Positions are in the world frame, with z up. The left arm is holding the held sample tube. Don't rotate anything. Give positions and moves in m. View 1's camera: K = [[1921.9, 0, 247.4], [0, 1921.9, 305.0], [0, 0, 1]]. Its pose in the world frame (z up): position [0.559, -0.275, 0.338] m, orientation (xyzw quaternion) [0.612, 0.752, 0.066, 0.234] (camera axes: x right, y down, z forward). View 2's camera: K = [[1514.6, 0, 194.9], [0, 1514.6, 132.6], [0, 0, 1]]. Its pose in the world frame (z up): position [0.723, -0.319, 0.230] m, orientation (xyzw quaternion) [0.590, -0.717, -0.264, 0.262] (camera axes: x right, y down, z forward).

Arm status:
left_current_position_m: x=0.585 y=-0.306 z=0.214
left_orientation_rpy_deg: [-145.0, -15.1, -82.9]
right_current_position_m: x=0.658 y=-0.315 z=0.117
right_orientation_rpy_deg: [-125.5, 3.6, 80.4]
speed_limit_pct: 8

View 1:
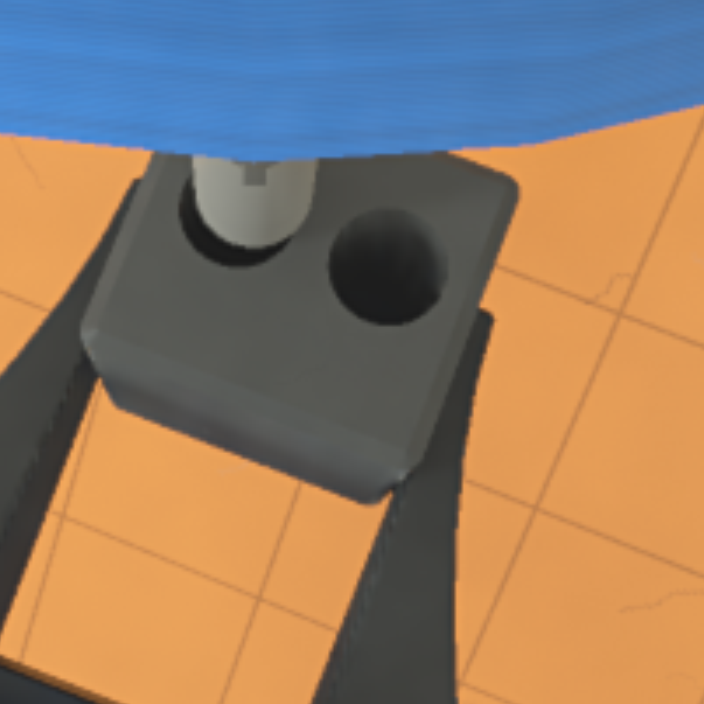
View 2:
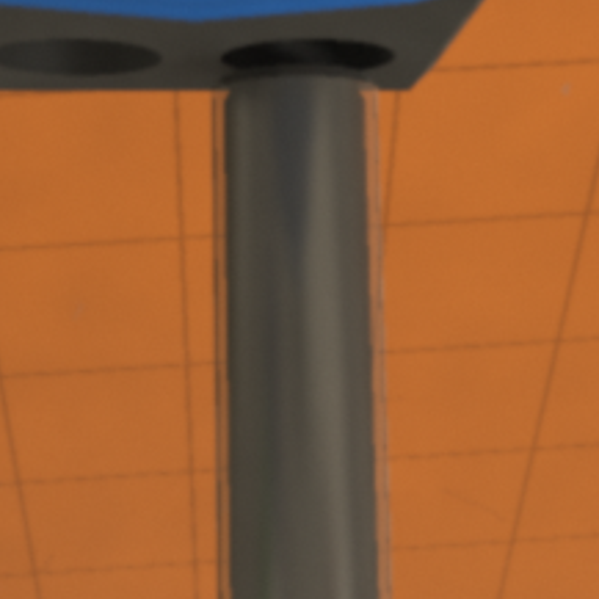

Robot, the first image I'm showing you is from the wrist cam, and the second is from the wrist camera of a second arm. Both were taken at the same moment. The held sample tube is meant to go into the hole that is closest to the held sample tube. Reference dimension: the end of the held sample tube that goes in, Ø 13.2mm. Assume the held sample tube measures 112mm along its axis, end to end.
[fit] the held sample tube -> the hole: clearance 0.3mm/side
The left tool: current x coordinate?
0.585
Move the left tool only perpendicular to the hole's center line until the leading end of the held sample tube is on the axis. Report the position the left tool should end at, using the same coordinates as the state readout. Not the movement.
x=0.587 y=-0.307 z=0.215
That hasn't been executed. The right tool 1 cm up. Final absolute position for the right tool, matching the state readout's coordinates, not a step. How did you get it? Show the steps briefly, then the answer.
Now at x=0.658 y=-0.315 z=0.117
Move by x=0.000 y=0.000 z=0.010
x: 0.658 + 0.000 = 0.658
y: -0.315 + 0.000 = -0.315
z: 0.117 + 0.010 = 0.127
Final answer: x=0.658 y=-0.315 z=0.127
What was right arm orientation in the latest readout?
[-125.5, 3.6, 80.4]
